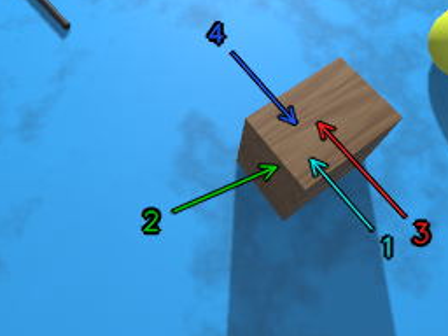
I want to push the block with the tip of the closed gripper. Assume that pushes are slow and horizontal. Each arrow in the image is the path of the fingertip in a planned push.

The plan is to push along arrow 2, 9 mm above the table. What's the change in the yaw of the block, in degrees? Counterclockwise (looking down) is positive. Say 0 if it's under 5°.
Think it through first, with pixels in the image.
The push goes from [173, 211] to [275, 166].
In the image, it goes mostly right.
The center of mass is at [311, 141]. Projected to the push's height, it's at [303, 155].
The push's line passes through the center of mass.
Pushing right, through the center of mass, slides it with almost no turn.
Answer: 0
